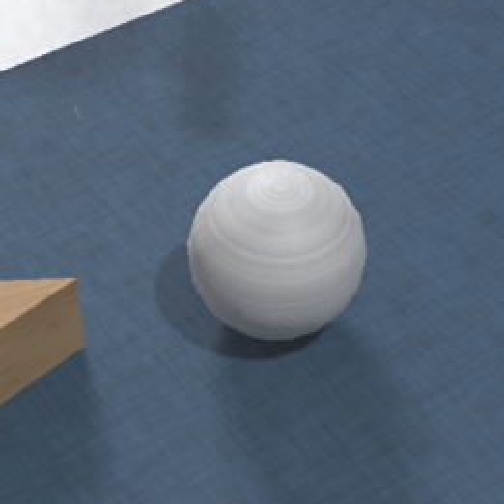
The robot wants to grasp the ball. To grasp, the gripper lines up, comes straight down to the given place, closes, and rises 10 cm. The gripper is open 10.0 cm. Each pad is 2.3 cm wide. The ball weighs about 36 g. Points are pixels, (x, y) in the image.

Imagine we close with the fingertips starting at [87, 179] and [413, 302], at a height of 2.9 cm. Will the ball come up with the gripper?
Yes.
